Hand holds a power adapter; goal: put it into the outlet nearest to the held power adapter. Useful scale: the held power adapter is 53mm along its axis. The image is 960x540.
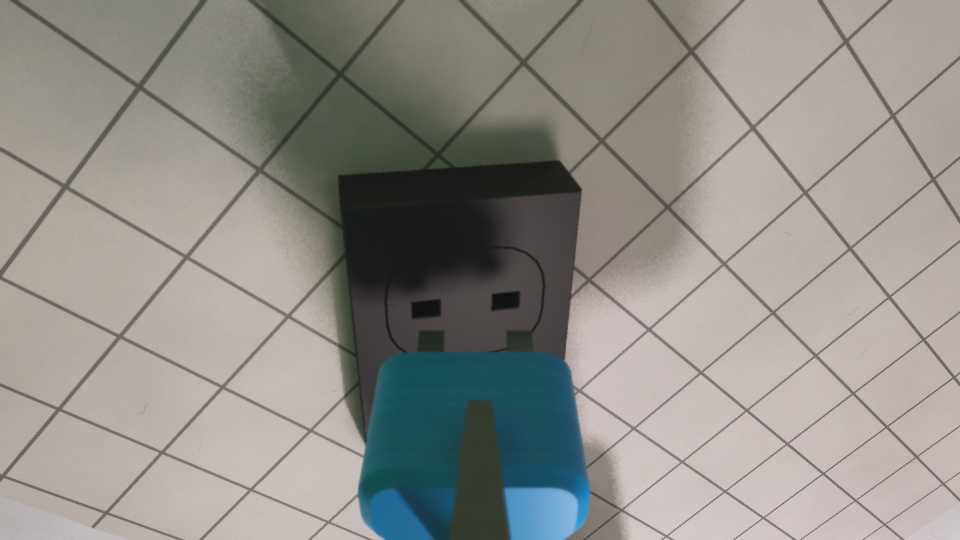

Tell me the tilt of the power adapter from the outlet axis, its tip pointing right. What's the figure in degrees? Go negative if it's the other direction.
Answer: 12
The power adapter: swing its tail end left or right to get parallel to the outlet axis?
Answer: Right
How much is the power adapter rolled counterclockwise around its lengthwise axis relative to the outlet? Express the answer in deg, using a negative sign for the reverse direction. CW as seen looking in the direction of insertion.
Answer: 1
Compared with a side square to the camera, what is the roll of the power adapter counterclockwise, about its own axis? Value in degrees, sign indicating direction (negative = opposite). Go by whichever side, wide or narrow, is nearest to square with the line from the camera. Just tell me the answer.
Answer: 1
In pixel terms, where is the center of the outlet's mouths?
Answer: (466,305)
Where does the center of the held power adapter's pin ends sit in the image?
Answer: (475,335)
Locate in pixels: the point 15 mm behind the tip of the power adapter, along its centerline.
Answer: (475,376)
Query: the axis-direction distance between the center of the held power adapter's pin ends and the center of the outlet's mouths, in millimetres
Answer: 14.2
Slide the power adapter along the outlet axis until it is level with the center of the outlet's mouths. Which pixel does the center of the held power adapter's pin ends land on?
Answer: (465,304)
